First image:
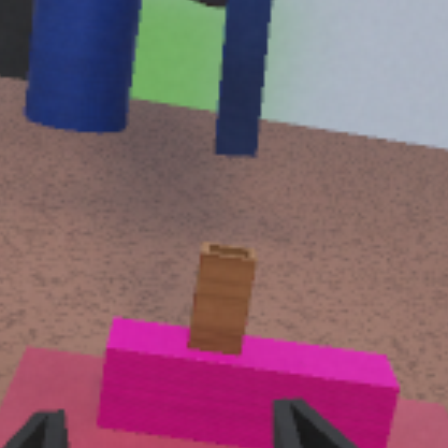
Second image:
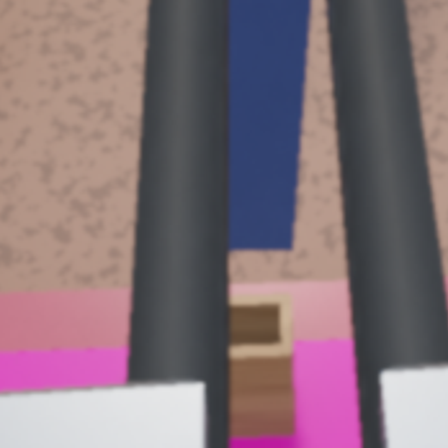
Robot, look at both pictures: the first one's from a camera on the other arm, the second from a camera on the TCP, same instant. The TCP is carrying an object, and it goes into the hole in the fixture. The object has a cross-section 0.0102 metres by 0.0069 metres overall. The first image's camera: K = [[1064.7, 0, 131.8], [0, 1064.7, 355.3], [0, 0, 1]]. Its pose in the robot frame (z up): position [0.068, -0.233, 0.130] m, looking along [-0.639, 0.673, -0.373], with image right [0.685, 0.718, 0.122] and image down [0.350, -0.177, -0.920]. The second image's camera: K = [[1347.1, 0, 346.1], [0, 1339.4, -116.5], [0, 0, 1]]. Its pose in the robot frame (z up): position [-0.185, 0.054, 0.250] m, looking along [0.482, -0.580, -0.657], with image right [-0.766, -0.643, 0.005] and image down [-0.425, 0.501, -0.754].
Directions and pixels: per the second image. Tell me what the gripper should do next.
Swing the object's rear end 4° to the left and 4° toward the viewer, pivoting on its leading end. Shift the object 2.5 mm to the left. Then guide it straight in.
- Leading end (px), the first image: (235,152)
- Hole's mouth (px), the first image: (229,251)
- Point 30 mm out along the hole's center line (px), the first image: (248,135)
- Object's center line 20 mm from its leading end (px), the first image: (242,70)
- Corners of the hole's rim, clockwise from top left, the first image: (209,244), (249,249), (250,257), (209,252)
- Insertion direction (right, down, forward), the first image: [-0.12, 0.92, 0.37]
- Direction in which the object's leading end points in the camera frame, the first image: [-0.05, 0.90, 0.44]
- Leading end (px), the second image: (257,231)
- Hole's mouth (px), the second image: (247,324)
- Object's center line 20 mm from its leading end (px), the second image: (262,138)
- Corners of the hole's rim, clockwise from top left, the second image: (215,305), (281,303), (281,344), (213,347)
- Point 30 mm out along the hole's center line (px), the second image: (238,213)
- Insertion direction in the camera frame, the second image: [0.00, 0.75, 0.66]
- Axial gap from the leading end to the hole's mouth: 25.3 mm
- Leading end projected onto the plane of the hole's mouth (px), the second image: (263,324)
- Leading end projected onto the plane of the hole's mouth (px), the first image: (219,249)
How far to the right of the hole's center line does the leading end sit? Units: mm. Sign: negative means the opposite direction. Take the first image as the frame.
-2.5
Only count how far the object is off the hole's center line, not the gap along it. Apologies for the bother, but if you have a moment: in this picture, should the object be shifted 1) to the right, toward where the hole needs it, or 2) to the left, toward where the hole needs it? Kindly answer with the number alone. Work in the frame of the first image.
1
